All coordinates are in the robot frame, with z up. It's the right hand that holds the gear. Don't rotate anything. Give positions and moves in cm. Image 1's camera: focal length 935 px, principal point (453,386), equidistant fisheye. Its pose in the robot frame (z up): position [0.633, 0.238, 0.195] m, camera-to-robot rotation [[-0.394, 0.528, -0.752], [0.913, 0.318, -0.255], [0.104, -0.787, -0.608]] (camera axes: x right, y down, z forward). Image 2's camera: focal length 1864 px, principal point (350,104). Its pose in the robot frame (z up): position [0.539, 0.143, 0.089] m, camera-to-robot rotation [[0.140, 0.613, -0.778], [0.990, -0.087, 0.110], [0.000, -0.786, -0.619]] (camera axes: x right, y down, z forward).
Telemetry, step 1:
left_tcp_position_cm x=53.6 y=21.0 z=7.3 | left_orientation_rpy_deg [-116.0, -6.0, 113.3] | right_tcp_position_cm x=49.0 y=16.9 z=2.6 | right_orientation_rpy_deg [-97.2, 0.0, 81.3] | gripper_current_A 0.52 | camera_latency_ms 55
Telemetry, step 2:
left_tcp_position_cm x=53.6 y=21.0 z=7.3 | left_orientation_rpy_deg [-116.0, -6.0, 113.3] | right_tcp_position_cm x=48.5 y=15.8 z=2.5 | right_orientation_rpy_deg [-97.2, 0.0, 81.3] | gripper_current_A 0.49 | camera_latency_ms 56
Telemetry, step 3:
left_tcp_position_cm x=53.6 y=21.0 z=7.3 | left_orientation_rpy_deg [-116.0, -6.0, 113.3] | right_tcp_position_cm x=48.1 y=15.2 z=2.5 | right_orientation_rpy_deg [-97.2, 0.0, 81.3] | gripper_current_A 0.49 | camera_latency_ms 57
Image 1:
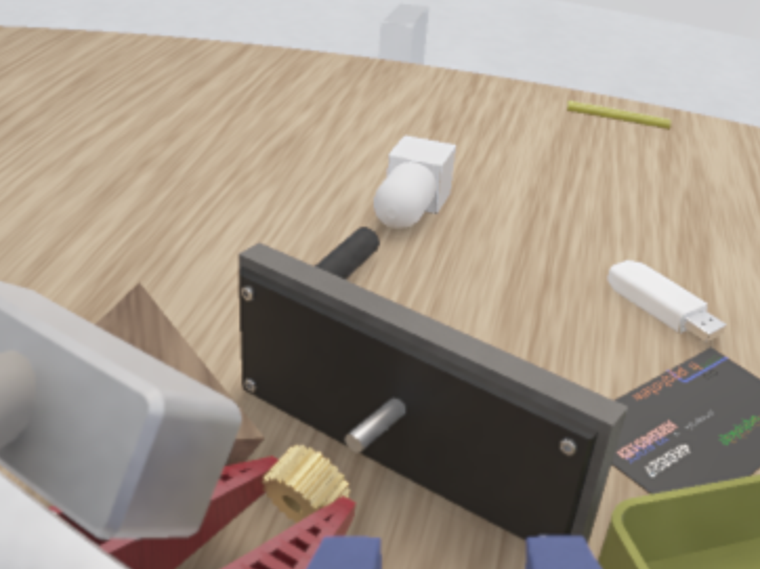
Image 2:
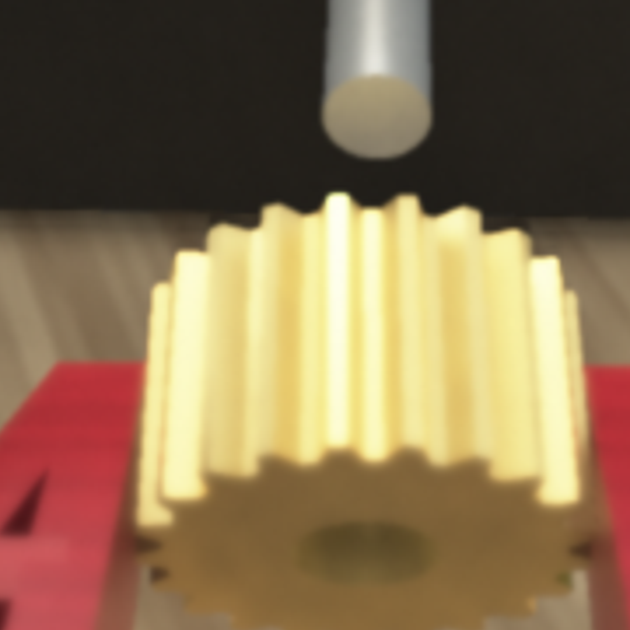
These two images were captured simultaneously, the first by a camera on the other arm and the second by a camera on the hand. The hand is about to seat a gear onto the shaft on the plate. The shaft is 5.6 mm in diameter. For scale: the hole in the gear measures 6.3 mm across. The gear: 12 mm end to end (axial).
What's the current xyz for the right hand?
x=48.1 y=15.2 z=2.5
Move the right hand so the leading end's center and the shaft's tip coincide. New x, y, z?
x=46.7 y=15.5 z=2.6
